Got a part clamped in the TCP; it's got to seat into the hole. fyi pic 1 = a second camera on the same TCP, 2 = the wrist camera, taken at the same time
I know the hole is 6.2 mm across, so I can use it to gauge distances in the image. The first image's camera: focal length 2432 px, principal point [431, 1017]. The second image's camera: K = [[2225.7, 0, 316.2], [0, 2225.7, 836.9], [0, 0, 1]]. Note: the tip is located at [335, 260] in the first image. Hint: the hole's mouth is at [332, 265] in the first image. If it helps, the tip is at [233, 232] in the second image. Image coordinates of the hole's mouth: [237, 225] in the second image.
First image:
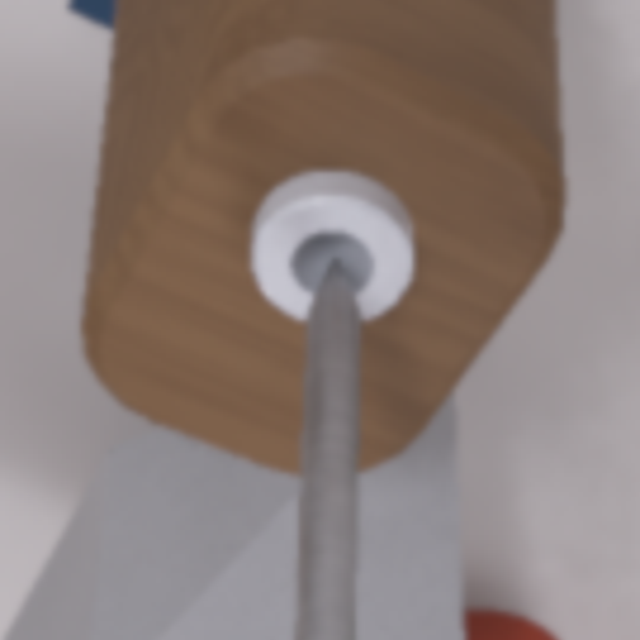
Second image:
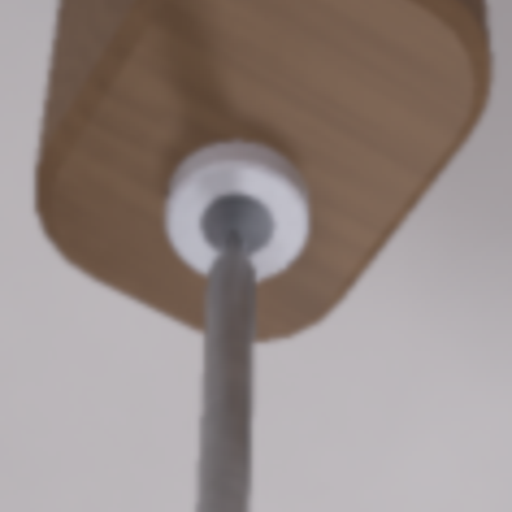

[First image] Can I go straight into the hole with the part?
Yes. It's lined up and straight, so push it straight in.
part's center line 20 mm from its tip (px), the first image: [330, 457]
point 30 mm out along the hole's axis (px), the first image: [323, 570]
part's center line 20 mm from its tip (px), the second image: [227, 388]
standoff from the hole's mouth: 0 mm
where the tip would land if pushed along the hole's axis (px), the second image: [233, 231]
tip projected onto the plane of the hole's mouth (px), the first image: [335, 259]
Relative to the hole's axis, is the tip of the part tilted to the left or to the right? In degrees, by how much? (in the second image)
0 deg
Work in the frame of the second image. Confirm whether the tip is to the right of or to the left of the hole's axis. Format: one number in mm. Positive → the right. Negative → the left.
0
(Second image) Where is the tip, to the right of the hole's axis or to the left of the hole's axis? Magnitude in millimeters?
0 mm
